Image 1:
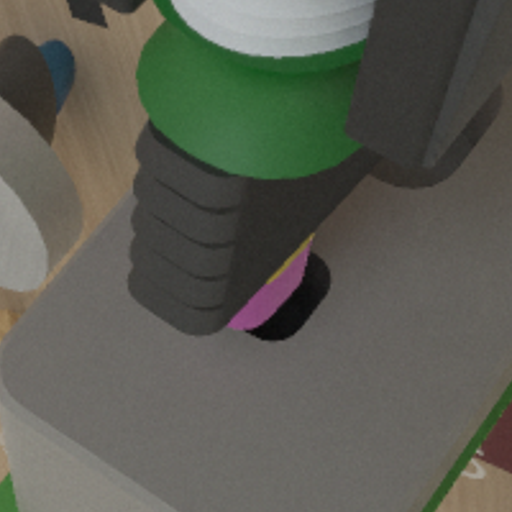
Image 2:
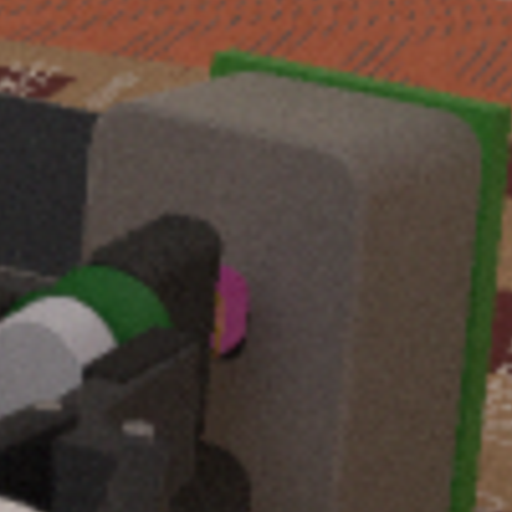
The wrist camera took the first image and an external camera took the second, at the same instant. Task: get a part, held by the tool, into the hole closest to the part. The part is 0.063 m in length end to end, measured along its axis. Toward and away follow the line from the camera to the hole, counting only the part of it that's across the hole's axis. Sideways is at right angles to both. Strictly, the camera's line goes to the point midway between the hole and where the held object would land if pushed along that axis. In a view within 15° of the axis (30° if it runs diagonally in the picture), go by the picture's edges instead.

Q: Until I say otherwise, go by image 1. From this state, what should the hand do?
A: Swing the part's back end 6 degrees toward the camera, pivoting on its tip. Twist it 3 degrees counterclockwise, as seen from its back end. Move the part 4 mm right and 3 mm away from the camera. Then slide it straight in.
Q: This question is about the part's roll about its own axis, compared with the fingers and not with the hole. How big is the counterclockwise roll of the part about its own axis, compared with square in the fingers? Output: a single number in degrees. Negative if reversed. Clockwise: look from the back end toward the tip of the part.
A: -3
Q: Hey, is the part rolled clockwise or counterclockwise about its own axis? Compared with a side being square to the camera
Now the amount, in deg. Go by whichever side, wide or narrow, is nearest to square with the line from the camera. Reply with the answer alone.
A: 28 degrees clockwise
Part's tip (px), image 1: (247, 287)
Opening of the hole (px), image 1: (278, 290)
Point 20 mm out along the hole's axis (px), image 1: (296, 203)
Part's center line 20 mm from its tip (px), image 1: (267, 182)
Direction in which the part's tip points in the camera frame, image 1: [0.00, 0.47, 0.89]
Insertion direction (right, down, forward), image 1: [0.03, 0.38, 0.92]
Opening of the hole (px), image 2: (219, 317)
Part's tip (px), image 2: (222, 302)
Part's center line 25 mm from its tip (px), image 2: (150, 344)
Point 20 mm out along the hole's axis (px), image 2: (160, 339)
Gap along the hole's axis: 4 mm
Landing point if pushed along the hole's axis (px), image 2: (234, 298)
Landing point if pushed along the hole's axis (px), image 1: (245, 302)
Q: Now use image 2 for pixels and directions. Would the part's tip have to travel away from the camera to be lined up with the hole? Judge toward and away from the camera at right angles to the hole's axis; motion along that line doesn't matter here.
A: Yes
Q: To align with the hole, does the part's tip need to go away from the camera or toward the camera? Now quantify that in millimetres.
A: 4 mm away
